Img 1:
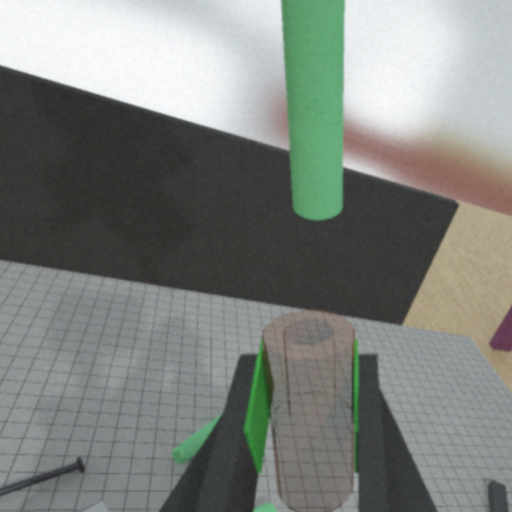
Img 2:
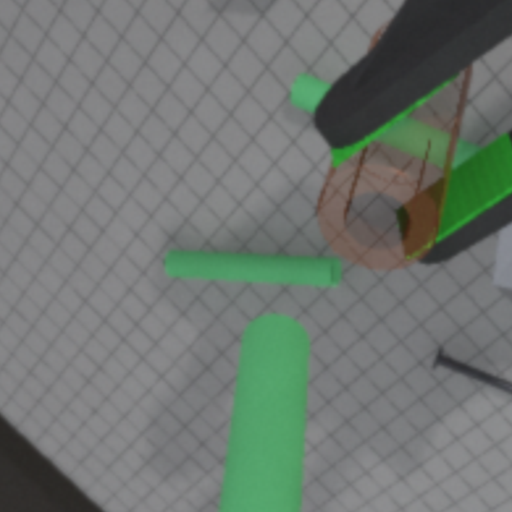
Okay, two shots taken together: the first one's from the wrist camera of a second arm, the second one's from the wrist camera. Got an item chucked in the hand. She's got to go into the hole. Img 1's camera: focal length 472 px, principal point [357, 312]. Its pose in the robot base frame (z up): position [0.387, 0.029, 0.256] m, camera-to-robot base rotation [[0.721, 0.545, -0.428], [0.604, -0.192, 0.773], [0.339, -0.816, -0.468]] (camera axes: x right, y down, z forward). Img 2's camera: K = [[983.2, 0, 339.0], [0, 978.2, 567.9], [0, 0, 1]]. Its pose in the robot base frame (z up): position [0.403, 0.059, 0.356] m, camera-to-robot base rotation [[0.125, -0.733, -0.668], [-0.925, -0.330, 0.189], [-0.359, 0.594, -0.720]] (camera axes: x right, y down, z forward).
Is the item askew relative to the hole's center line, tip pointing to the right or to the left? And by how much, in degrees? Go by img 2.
8° left
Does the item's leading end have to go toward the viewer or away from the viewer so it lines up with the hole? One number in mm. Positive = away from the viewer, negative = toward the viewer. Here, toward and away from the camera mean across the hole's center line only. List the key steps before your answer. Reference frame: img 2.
Img 2: tip at [276, 340], hole at [376, 221]
Img 1: tip at [317, 209], hole at [308, 331]
Let g be the gap along the axis, d the offset away from img 2's camera, and s the offset to the right in img 2
s ≈ -10.3 mm
In img 2 it looks 22.0 mm out along the axis: 0.62 g + 0.79 d + 0.04 s = 22.0
In img 1 it looks 27.6 mm out along the axis: 0.86 g + 0.43 d - 0.28 s = 27.6
Solving: g = 24.0 mm, d = 9.6 mm
So: -9.6
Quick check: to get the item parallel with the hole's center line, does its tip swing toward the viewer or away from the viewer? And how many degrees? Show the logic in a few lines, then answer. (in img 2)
Tip at [276, 340]
30 mm back along its center line: [264, 461]
If it were straight, that would be at [229, 482]
The difference has a component of 25.2 px toward the viewer
At about 4.12 px/mm, that's 25.2 / 4.12 = 6.1 mm
Its back end leans asin(6.1 / 30) = 12° that way, so its tip points away from the viewer
So: 12° toward
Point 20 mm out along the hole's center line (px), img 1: [305, 247]
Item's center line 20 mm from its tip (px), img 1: [315, 120]
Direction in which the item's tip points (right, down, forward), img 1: [-0.04, 0.73, 0.68]
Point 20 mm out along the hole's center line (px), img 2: [355, 301]
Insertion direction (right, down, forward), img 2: [0.19, -0.82, 0.54]
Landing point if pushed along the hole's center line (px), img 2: [306, 246]
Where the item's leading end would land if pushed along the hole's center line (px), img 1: [320, 302]
